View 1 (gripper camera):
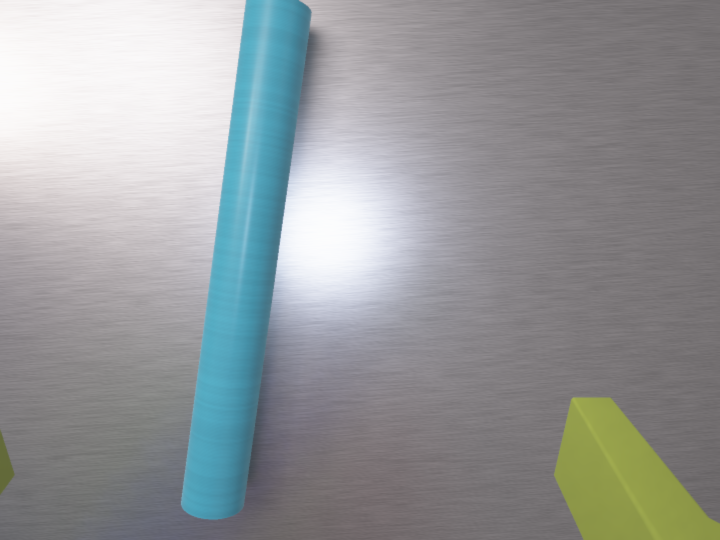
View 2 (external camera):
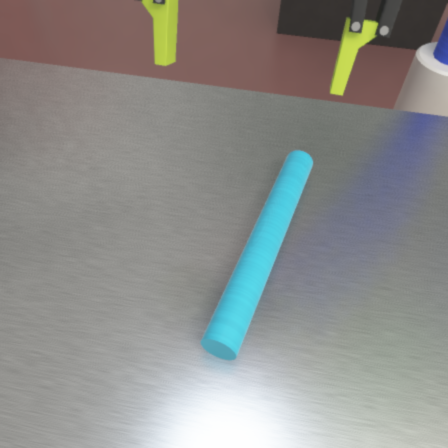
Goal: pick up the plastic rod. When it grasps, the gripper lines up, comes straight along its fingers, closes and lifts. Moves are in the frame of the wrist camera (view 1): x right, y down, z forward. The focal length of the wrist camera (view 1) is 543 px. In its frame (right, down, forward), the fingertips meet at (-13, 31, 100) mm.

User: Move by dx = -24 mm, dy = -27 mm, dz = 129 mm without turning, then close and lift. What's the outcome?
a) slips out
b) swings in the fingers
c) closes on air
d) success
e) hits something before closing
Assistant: d

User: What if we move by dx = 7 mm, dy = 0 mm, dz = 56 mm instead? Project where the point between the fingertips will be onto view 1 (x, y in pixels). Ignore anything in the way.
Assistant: (338, 377)

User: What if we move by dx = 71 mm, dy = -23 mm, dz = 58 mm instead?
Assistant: (555, 296)

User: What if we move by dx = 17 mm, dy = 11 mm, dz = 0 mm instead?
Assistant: (378, 497)
